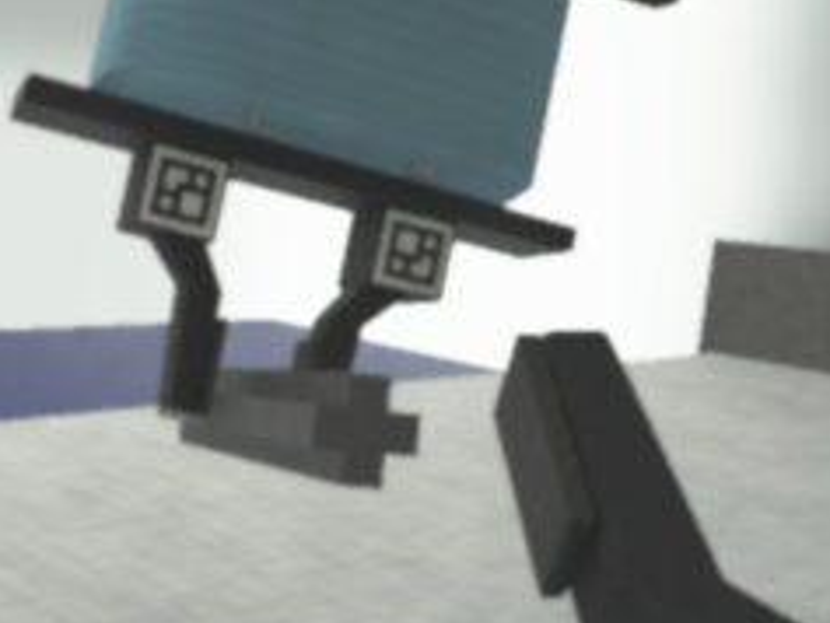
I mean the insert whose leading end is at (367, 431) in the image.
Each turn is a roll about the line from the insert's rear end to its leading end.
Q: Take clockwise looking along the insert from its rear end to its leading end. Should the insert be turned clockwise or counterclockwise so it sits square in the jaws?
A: Counterclockwise
